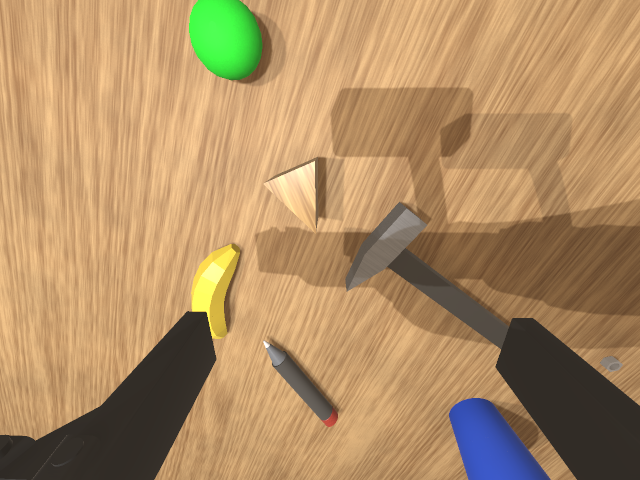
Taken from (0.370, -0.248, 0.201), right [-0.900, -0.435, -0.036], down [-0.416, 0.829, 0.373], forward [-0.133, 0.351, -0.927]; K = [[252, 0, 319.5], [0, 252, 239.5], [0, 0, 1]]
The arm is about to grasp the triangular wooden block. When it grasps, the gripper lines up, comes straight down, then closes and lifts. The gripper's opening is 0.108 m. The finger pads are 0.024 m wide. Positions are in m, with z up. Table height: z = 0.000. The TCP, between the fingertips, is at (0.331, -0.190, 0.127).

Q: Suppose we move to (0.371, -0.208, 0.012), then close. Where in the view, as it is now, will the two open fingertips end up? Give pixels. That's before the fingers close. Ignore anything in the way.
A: (233, 189) and (376, 190)

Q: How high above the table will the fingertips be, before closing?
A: 0.012 m

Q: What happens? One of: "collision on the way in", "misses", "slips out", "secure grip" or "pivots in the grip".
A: secure grip
